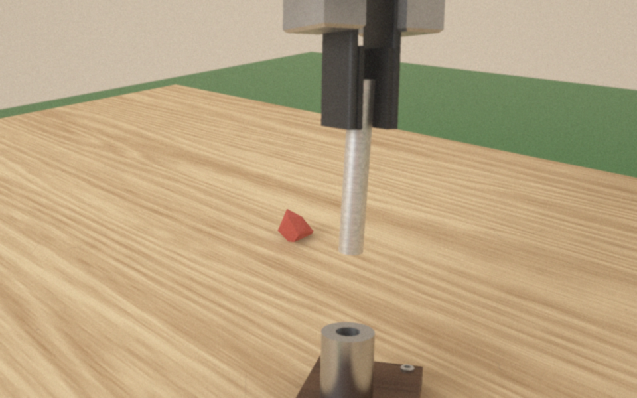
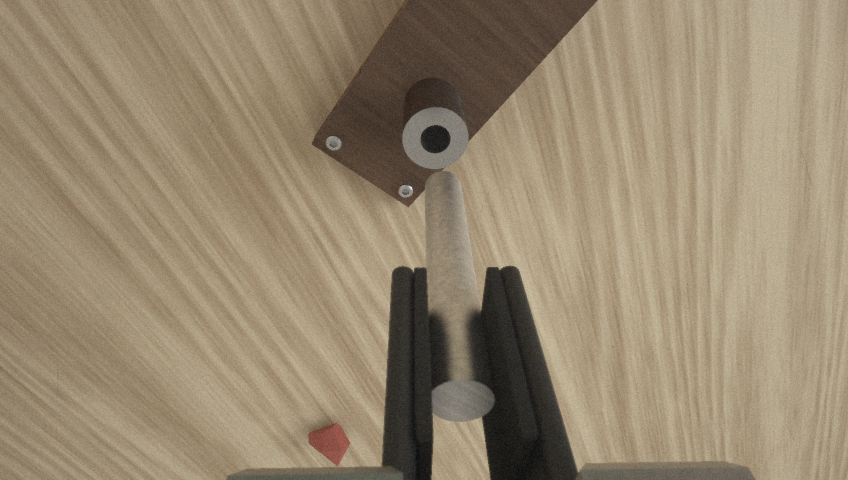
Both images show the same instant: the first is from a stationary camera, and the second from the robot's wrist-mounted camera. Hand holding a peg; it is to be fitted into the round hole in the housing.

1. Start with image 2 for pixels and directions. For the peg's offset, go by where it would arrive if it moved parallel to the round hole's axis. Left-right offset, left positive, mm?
-1 mm
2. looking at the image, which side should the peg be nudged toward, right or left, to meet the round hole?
left
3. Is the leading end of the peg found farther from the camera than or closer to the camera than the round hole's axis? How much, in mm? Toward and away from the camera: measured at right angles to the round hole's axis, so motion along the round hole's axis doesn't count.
1 mm closer
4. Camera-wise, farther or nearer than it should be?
Nearer
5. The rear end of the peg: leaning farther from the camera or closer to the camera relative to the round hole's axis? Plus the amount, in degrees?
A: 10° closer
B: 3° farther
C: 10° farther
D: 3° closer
D
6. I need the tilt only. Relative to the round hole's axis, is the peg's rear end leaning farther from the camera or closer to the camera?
closer
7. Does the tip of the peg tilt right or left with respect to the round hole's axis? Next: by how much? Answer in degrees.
1° right
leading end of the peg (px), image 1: (350, 251)
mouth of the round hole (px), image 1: (347, 331)
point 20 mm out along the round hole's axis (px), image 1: (349, 274)
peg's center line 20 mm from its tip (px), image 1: (354, 191)
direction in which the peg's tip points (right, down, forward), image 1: [-0.05, 0.98, 0.21]
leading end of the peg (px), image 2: (443, 187)
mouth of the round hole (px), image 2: (435, 139)
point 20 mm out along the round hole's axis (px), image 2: (438, 174)
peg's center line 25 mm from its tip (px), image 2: (448, 253)
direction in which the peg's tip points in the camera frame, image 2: [0.00, -0.56, 0.83]
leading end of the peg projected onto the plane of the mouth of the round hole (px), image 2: (437, 134)
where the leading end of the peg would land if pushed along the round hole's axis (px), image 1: (348, 333)
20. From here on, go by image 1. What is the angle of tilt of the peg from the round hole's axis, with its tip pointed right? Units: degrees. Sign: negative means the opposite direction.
-2
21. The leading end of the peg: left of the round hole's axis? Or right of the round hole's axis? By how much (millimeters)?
0 mm
